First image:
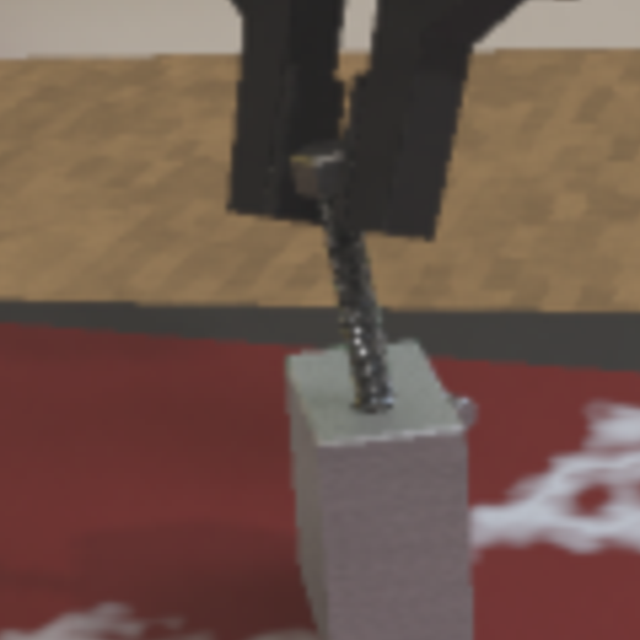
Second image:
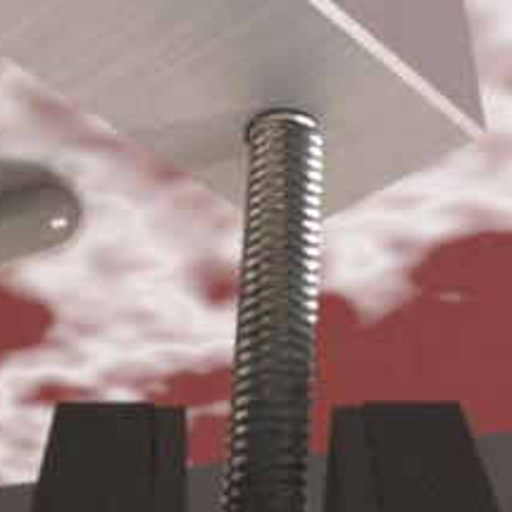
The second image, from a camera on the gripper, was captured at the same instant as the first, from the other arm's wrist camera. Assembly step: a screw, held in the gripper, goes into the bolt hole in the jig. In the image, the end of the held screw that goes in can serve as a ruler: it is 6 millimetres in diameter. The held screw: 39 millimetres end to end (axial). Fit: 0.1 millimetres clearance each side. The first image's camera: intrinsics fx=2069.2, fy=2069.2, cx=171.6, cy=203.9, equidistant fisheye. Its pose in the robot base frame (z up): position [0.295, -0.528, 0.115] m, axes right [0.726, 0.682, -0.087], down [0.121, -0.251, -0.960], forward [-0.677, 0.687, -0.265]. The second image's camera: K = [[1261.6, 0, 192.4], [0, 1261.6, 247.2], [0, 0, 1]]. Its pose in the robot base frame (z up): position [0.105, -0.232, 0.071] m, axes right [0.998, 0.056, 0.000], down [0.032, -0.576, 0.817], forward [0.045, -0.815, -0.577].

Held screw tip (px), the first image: (375, 401)
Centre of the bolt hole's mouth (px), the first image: (371, 405)
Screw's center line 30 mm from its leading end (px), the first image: (338, 207)
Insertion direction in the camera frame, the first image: [0.09, 0.96, 0.26]
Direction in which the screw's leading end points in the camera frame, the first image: [0.21, 0.94, 0.27]
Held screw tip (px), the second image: (286, 133)
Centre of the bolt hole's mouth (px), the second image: (282, 134)
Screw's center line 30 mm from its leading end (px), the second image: (265, 493)
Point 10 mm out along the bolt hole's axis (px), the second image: (287, 234)
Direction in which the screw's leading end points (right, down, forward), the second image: [0.09, -0.86, 0.50]
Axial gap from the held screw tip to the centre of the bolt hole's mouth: 0.5 mm
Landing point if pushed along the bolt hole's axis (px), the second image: (286, 128)
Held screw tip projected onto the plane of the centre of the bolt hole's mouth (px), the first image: (376, 404)
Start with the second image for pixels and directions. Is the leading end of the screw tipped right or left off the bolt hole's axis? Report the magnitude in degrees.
Right, 5 degrees
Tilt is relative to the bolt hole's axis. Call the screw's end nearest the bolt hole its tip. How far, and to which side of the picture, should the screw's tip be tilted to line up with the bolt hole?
5° to the left
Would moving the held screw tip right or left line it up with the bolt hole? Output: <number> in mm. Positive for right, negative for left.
-0.4
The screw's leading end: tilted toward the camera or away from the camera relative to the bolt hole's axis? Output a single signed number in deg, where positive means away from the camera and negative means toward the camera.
-4
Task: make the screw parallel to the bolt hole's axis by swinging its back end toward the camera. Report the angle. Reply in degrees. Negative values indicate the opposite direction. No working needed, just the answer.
4
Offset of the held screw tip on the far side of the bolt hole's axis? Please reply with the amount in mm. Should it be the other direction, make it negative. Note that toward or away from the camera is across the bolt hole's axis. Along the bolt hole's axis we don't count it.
-0.6
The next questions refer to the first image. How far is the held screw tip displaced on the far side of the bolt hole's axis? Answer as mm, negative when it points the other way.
0.3
